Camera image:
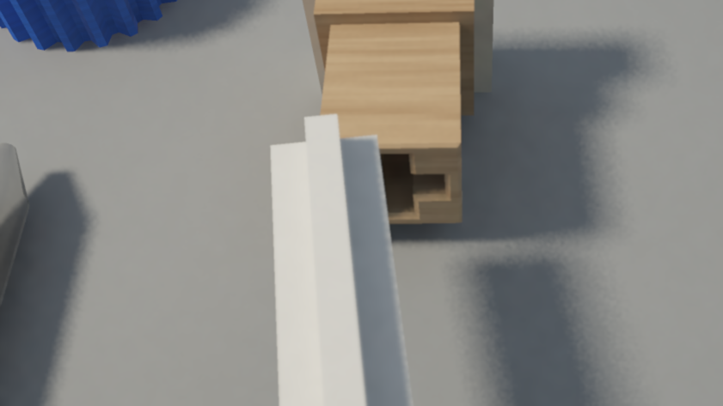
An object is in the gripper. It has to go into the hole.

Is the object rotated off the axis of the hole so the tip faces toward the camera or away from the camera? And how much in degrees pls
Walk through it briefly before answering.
If it were straight, the object would be seen about 52° from end-on
It's seen about 51° from end-on
Its back end leans 52 - 51 = 1° toward the camera, so its tip points away from the camera
Answer: 1° away

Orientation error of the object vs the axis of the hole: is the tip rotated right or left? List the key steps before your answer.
Tip at (325, 149)
30 mm back along its center line: (346, 398)
If it were straight, that would be at (297, 402)
The difference has a component of 48.1 px right
At about 10.79 px/mm, that's 48.1 / 10.79 = 4.5 mm
Its back end leans asin(4.5 / 30) = 9° that way, so its tip points left
Answer: left

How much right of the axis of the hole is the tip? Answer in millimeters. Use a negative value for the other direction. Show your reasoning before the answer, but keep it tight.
Tip at (325, 149), hole at (393, 188)
Gap along the axis ≈ 2.6 mm
Pushed straight in, it lands at (327, 132)
Its miss has a component of 70.3 px left
Scale that way ≈ 8.27 px/mm
Offset = 70.3 / 8.27 = 8.5 mm
Answer: -8.5

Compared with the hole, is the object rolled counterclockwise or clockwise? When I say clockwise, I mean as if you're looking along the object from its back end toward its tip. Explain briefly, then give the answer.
Across its tip, its midline runs from (272, 155) to (377, 144)
Matched to the hole, that would run from (273, 157) to (377, 143)
So it's rolled about 3° clockwise
Answer: clockwise

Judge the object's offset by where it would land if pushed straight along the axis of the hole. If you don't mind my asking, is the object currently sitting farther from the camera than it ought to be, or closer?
closer

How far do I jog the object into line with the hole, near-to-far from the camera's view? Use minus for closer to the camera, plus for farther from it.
+10.2 mm

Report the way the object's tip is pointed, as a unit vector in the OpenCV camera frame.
[-0.15, -0.78, 0.61]

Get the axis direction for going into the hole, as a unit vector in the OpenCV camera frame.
[0.00, -0.79, 0.61]
